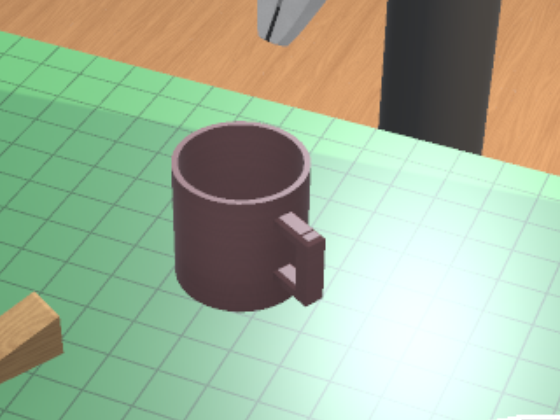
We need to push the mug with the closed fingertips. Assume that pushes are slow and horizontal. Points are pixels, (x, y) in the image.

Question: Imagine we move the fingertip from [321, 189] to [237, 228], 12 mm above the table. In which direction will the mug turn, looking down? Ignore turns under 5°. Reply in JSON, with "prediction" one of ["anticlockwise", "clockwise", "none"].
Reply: {"prediction": "anticlockwise"}
